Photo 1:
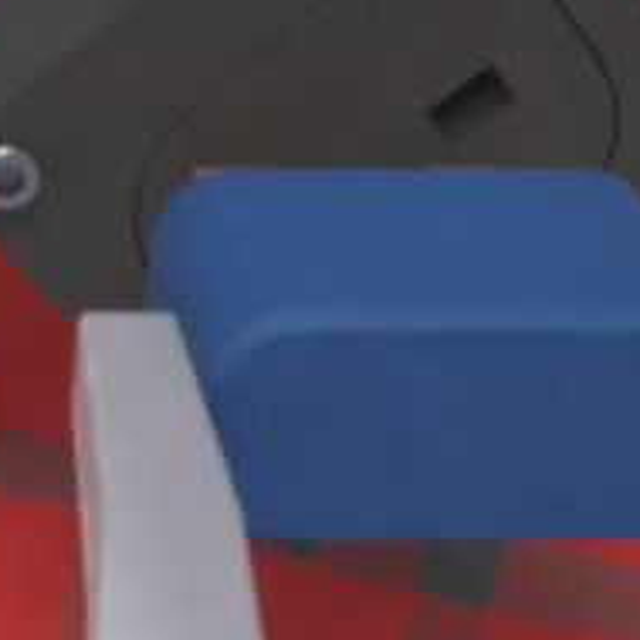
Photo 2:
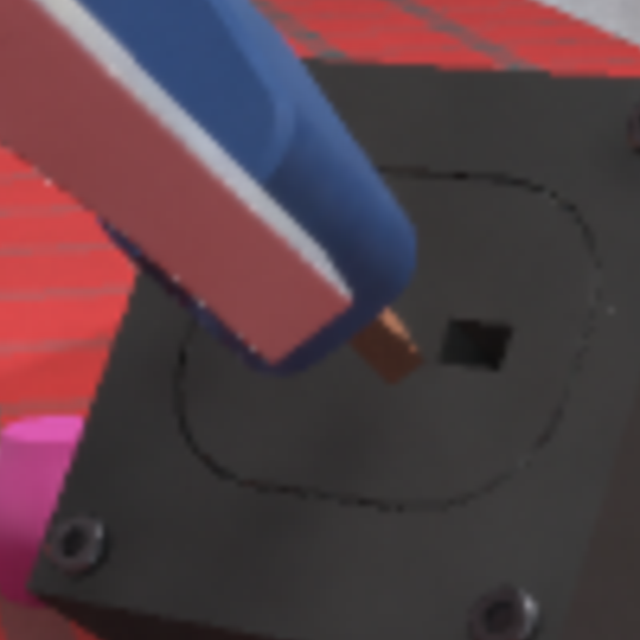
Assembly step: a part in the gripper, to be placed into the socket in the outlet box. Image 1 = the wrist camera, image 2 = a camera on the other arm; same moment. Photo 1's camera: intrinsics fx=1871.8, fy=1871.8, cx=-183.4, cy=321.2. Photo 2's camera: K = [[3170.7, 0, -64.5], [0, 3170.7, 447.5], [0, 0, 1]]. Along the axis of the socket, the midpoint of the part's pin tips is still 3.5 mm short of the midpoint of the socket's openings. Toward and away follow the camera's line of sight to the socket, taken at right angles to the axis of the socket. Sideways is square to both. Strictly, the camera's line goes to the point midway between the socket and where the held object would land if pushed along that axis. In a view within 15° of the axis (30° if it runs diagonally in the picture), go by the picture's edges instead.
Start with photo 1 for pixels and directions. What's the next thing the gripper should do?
Roll the part 41.5° counterclockwise, as seen from its back end. Move the part 3.1 mm right and 3.5 mm farther from the camera. Then slide it straight in.
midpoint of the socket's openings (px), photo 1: (374, 177)
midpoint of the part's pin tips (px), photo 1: (339, 185)
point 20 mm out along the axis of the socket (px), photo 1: (445, 275)
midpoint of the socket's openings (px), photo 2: (379, 332)
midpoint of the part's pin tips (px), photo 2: (351, 282)
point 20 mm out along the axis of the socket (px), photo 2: (288, 246)
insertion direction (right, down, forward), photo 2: [0.54, 0.39, 0.75]
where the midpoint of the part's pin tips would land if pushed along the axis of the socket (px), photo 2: (366, 297)
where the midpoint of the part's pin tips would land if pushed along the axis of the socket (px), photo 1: (329, 169)
